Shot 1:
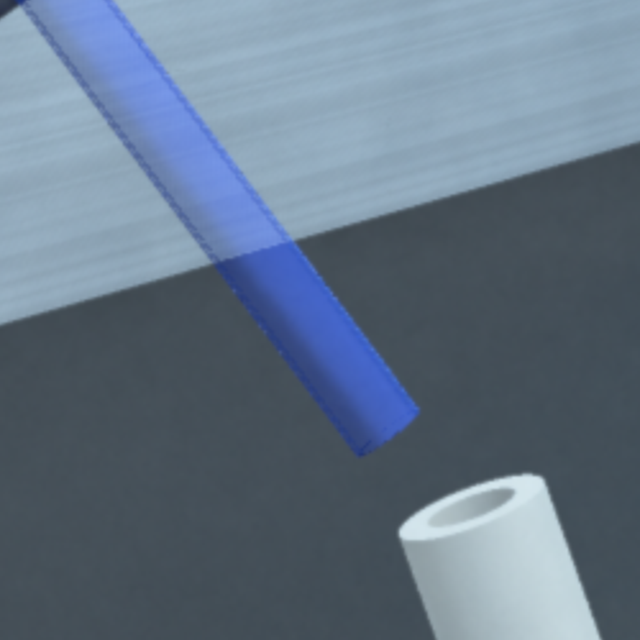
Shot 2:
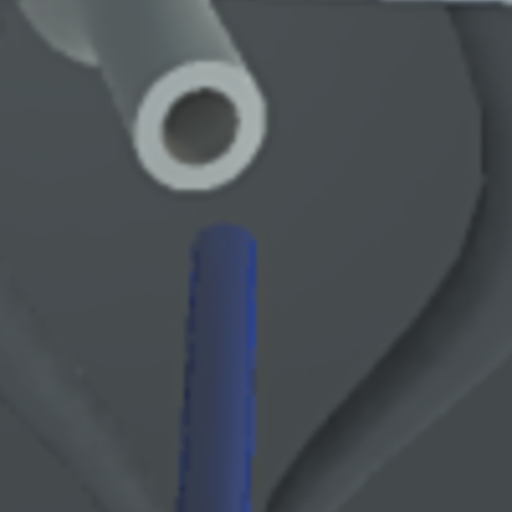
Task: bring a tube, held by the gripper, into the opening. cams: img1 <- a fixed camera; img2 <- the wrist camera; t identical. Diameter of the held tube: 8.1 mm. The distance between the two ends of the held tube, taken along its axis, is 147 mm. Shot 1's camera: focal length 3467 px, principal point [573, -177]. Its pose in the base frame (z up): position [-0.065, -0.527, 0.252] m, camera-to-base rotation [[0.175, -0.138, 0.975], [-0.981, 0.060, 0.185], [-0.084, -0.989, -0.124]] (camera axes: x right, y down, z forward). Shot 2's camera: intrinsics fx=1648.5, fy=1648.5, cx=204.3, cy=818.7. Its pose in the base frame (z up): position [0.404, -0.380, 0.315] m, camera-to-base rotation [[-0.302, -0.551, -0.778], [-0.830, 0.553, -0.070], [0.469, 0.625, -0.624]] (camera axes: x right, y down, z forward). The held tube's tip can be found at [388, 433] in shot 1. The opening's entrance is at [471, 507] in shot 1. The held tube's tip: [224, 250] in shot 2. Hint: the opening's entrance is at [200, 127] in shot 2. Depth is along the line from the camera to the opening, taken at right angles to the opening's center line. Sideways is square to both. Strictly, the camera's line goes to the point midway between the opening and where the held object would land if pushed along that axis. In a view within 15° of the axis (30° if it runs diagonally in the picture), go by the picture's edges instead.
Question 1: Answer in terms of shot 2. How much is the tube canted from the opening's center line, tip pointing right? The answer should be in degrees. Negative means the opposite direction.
17
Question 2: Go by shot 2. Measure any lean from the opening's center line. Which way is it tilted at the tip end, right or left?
right
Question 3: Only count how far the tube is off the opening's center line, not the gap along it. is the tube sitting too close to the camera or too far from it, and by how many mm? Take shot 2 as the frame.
too far from the camera, 8.7 mm
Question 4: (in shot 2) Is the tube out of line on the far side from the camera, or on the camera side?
On the far side from the camera, 8.7 mm.
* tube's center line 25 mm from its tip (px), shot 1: [247, 244]
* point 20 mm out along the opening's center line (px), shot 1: [410, 336]
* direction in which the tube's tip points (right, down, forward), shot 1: [0.59, 0.80, 0.03]
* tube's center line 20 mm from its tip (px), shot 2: [220, 360]
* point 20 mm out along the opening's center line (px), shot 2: [241, 209]
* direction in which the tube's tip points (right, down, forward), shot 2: [0.03, -0.84, 0.55]
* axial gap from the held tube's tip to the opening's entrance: 12.6 mm
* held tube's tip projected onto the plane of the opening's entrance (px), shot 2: [200, 198]
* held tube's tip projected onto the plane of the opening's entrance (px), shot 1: [427, 543]
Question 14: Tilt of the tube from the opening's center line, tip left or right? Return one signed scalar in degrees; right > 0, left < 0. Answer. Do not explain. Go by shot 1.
17
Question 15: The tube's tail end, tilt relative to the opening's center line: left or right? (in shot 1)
left
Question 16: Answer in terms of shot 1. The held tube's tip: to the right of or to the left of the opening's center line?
left
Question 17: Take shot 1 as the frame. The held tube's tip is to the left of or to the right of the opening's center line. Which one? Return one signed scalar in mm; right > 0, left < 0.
-5.7
